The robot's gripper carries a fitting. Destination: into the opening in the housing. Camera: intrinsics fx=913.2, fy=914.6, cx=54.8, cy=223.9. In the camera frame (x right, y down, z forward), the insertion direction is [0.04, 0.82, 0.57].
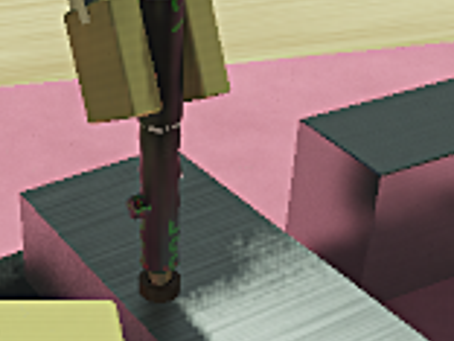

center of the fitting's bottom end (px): x=159, y=280
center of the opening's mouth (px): x=159, y=277
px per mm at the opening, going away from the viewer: 2.6
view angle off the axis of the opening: 51.9°
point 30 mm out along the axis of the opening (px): x=162, y=171
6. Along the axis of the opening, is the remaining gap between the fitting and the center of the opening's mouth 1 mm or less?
yes
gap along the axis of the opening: 0 mm
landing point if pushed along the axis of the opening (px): x=159, y=281
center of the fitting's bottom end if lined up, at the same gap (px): x=159, y=276
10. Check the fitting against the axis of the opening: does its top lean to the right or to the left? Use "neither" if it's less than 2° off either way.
neither
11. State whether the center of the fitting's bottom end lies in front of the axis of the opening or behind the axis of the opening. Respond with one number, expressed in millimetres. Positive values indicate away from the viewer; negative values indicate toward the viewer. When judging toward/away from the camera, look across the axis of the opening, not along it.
-1
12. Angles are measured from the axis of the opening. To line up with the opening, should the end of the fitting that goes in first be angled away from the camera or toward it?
away
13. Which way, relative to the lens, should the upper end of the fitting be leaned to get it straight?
Toward the lens
